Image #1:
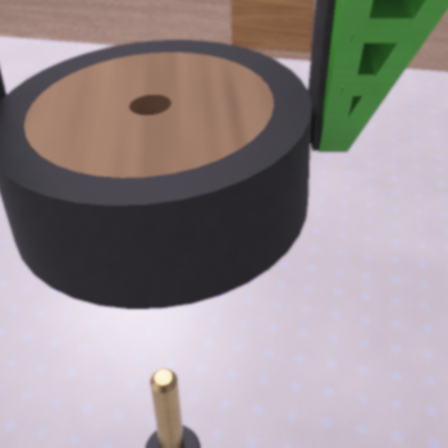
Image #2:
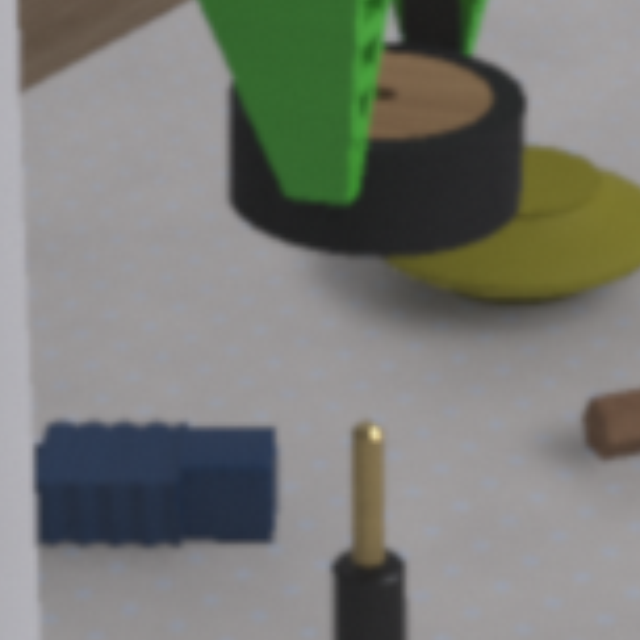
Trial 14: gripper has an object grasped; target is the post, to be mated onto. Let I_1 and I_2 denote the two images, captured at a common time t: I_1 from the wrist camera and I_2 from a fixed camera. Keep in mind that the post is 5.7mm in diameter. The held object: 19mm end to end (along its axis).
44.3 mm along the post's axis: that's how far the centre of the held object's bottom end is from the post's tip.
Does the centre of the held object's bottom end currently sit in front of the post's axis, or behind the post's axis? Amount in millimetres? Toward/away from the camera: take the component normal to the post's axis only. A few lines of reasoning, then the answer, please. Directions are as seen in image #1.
Image #1: leading end at (162,201), post at (163,377)
Image #2: leading end at (373,199), post at (367,425)
Let g be the gap along the axis, d the offset away from image #1's camera, and s the offset to the right in image #1
s ≈ 3.4 mm
In image #1 it looks 27.1 mm out along the axis: 0.57 g + 0.82 d - 0.02 s = 27.1
In image #2 it looks 37.1 mm out along the axis: 0.88 g - 0.09 d - 0.47 s = 37.1
Solving: g = 44.2 mm, d = 2.4 mm
Answer: behind, 2.4 mm

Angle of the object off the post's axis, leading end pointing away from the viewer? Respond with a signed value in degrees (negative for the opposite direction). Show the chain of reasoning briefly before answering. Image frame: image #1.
If it were straight, the object would be seen about 50° from end-on
It's seen about 52° from end-on
Its top leans 52 - 50 = 2° away from the viewer, so its leading end points toward the viewer
Answer: -2

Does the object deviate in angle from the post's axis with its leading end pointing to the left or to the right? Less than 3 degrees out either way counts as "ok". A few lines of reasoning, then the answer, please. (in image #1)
Leading end at (162,201)
10 mm back along its center line: (156,151)
If it were straight, that would be at (157,153)
The difference has a component of 1.3 px to the left
At about 6.38 px/mm, that's 1.3 / 6.38 = 0.2 mm
Its top leans asin(0.2 / 10) = 1° that way, so its leading end points to the right
Answer: ok

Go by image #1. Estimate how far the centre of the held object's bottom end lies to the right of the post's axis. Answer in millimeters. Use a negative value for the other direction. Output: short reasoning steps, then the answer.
Leading end at (162,201), post at (163,377)
Gap along the axis ≈ 44.3 mm
Pushed straight on, it lands at (179,365)
Its miss has a component of 16.9 px to the right
Scale that way ≈ 4.91 px/mm
Offset = 16.9 / 4.91 = 3.4 mm
Answer: 3.4
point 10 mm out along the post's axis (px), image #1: (159,346)
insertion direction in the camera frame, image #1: [0.03, 0.82, 0.57]
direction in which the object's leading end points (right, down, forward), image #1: [0.05, 0.84, 0.54]
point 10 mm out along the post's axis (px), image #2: (366,373)
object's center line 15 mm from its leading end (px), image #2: (376,114)
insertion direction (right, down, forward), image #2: [0.05, 0.90, 0.44]
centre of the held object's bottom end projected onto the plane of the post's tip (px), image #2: (376,436)
